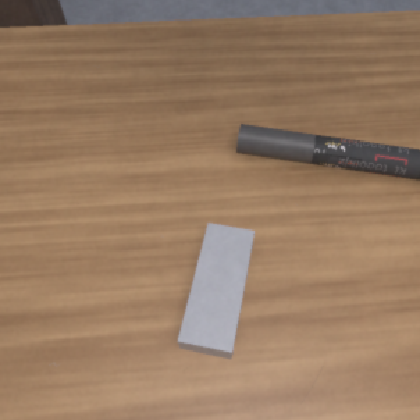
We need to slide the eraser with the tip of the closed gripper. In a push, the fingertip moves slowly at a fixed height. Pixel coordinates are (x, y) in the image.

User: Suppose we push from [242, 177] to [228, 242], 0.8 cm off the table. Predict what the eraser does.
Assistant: It slides along with almost no turn.

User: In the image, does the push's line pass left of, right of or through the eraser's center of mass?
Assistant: Through it

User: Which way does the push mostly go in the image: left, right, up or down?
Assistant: down
